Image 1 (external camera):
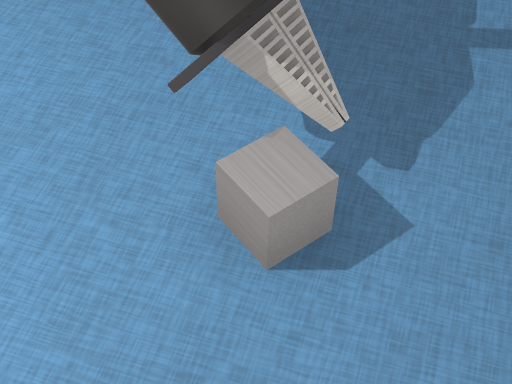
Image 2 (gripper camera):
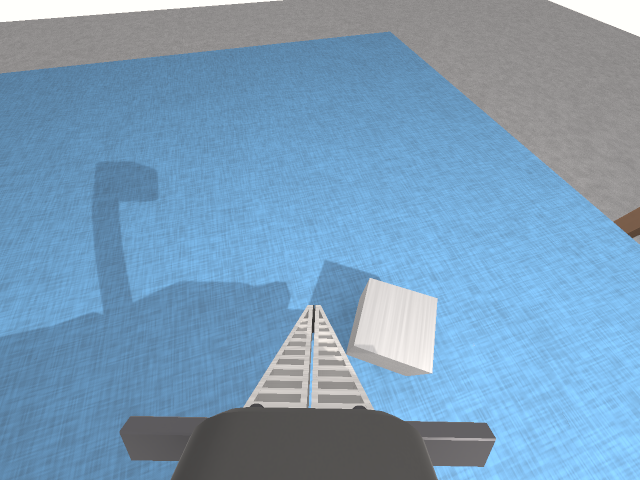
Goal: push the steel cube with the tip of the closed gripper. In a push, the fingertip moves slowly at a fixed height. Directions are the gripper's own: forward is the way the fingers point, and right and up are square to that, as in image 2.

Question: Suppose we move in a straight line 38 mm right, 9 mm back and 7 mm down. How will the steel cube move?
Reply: It slides, and turns counterclockwise by about 30° (seen from above).

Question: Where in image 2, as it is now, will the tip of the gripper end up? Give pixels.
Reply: (372, 330)

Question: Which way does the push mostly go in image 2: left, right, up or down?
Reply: right
